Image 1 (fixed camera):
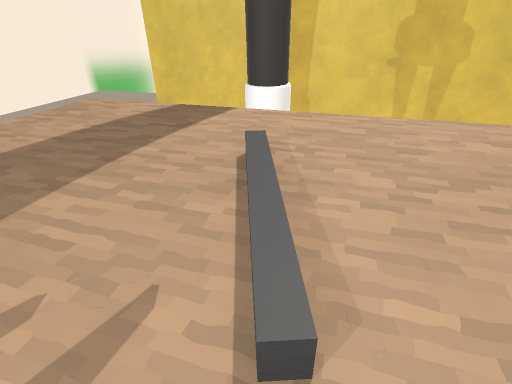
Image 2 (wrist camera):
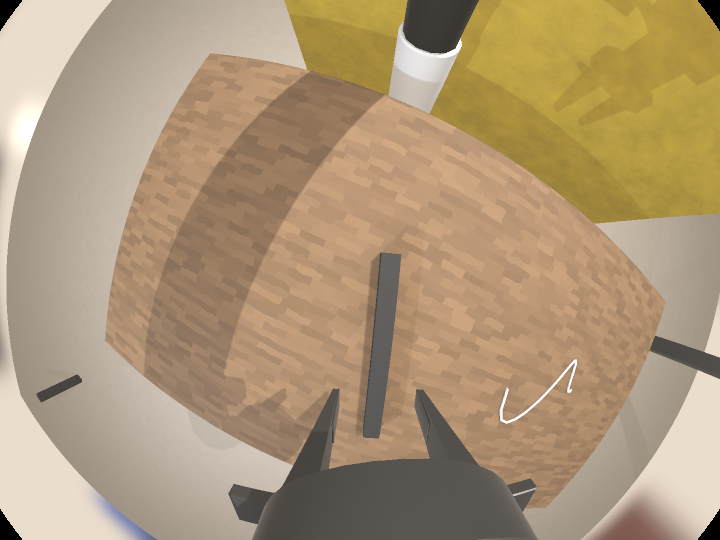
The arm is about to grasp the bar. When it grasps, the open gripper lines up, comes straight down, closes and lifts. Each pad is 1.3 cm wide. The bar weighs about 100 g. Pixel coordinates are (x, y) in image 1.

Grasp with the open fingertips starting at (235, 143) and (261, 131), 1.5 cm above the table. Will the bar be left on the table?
Yes.
